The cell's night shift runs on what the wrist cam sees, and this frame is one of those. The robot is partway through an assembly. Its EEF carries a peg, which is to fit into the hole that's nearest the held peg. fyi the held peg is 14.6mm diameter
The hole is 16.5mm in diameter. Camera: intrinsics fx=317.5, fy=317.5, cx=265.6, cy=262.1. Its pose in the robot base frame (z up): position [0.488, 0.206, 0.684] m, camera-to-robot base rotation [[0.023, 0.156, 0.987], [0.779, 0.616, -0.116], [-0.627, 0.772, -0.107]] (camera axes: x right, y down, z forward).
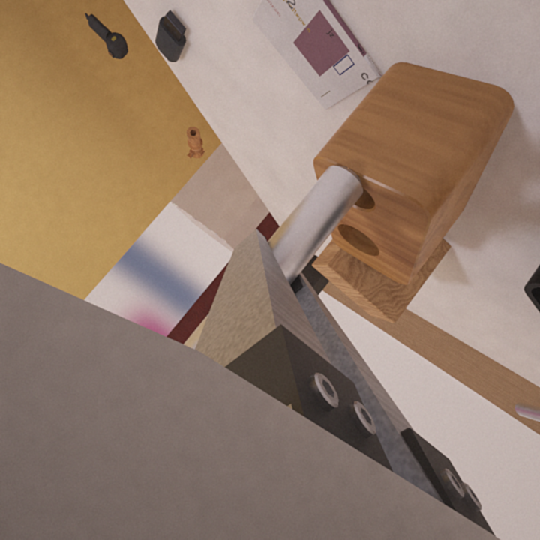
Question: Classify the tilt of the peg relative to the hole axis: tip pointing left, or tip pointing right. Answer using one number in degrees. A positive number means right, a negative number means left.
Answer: 0
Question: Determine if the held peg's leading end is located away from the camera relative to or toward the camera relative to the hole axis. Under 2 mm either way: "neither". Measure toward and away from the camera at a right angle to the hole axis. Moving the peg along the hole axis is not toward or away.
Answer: toward
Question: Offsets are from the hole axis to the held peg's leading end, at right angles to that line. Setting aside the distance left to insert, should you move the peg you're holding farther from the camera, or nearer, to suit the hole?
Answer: Farther
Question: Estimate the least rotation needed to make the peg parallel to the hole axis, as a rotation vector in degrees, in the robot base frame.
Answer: [0, 0, 0]
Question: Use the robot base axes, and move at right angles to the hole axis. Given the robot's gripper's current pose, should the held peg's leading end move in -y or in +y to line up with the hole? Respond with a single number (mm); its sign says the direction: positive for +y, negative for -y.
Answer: +5
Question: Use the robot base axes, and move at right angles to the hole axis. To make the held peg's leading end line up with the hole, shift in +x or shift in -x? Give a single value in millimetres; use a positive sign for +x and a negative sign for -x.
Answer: +9
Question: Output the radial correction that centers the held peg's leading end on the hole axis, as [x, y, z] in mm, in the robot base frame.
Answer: [9.0, 5.1, 0.0]
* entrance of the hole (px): [353, 195]
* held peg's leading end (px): [348, 177]
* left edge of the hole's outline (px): [336, 181]
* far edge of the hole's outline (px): [347, 202]
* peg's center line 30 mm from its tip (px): [293, 244]
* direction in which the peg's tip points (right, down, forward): [0.63, -0.77, 0.11]
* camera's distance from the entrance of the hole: 12.3 cm
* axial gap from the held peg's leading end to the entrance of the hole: 0 mm
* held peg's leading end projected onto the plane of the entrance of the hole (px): [348, 177]
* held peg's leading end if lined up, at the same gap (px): [353, 195]
